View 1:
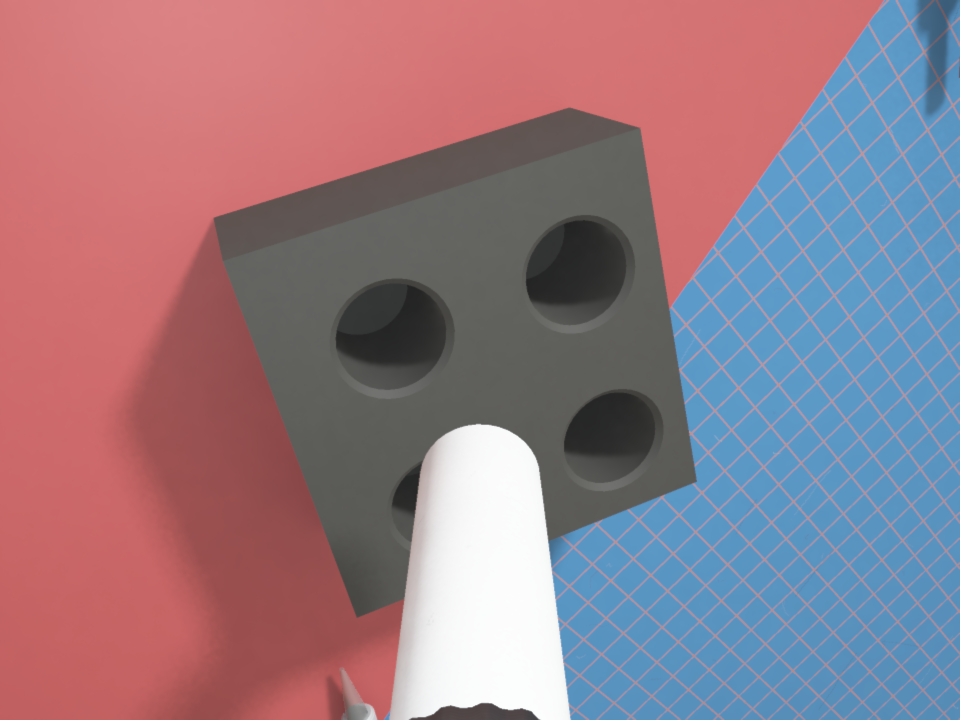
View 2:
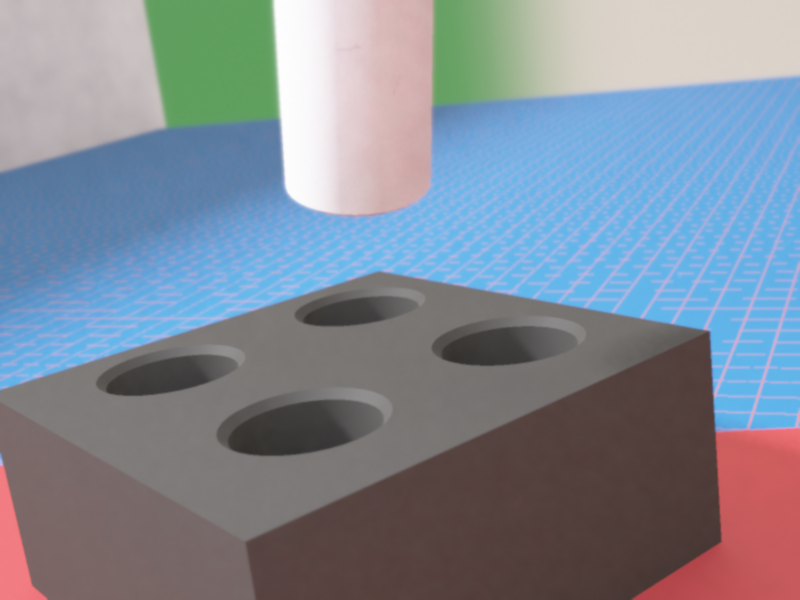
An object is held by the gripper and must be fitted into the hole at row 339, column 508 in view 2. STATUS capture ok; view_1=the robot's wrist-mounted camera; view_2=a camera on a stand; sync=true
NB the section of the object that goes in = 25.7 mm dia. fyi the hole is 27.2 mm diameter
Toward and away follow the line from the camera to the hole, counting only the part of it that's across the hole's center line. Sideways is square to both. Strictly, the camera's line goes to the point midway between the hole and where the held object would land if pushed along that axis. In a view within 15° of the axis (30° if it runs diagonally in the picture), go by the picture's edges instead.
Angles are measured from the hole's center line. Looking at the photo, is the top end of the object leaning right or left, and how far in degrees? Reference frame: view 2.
Right, 7°
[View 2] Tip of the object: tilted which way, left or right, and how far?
7° to the left
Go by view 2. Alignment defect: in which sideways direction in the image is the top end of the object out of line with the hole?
Right
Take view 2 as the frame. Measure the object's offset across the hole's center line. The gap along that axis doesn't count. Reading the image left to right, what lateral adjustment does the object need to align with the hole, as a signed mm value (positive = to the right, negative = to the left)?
+24.5 mm
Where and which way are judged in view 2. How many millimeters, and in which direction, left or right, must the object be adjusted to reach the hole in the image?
24.5 mm, right
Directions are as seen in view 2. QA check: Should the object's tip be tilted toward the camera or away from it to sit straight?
The tip should be tilted 16° toward the camera.
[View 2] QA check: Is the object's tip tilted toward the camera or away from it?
The tip is tilted 16° away from the camera.
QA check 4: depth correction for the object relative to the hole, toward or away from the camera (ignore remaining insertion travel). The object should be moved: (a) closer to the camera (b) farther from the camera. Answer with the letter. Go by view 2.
b
